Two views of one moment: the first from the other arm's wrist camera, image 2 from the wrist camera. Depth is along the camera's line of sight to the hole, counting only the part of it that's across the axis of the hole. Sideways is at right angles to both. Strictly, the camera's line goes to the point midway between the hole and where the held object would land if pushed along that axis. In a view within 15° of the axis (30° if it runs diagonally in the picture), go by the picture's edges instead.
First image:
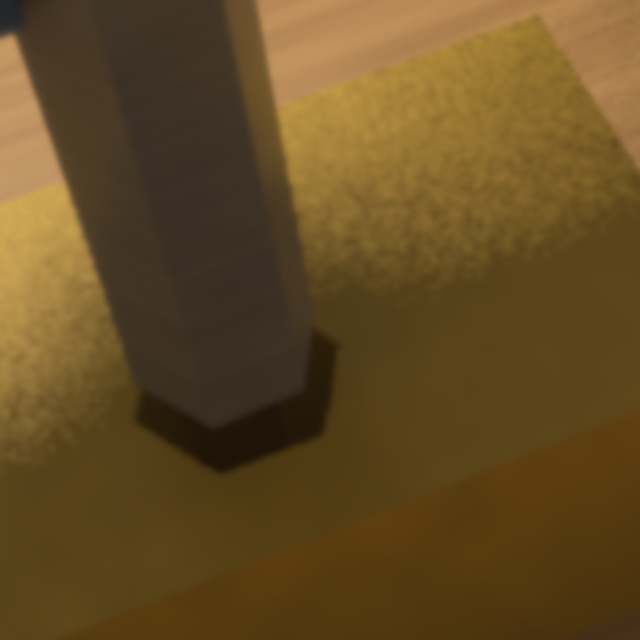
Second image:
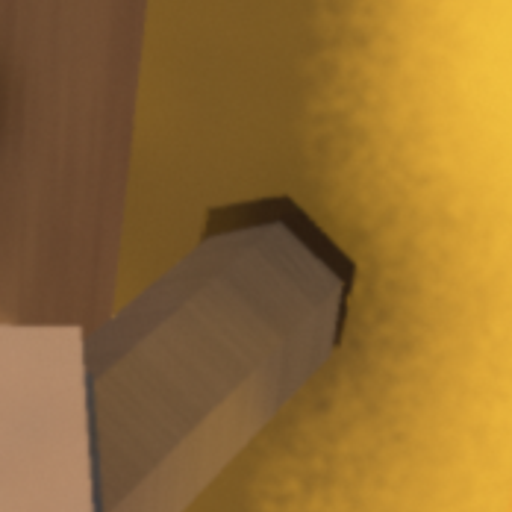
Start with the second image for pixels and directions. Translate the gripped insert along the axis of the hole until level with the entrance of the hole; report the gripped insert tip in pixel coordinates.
(283, 282)
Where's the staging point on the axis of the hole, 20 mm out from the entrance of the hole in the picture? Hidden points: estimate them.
(187, 355)
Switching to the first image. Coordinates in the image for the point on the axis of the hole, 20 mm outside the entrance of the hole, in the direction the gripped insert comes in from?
(201, 243)
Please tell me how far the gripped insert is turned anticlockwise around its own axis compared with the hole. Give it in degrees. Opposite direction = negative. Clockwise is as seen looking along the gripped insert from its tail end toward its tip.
2.2
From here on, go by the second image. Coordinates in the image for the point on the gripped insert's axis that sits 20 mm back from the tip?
(182, 376)
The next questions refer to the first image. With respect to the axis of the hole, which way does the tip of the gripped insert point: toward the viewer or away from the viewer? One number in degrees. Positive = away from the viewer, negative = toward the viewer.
0.0
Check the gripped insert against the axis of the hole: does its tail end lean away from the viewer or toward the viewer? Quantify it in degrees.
0.0°
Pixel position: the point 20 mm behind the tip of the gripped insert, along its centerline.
(187, 202)
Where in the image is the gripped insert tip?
(225, 347)
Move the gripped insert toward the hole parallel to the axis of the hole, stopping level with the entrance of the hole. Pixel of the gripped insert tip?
(231, 370)
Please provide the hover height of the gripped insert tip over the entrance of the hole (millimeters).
4
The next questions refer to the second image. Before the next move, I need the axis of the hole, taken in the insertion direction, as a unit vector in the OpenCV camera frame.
[0.57, -0.43, 0.70]
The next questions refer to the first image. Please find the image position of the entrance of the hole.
(237, 382)
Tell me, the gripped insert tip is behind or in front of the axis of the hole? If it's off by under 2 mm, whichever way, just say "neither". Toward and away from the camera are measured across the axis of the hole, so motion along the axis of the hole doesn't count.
neither
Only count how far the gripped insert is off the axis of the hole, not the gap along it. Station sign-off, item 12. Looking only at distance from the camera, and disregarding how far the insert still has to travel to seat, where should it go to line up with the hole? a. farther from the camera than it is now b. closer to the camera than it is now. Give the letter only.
b
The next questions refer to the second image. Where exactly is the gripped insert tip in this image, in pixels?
(269, 295)
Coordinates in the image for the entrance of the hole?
(271, 278)
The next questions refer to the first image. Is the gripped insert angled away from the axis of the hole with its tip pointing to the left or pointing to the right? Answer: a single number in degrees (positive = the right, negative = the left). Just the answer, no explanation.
0.0
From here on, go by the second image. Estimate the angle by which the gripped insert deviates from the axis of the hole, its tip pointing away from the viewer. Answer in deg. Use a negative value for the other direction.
0.0
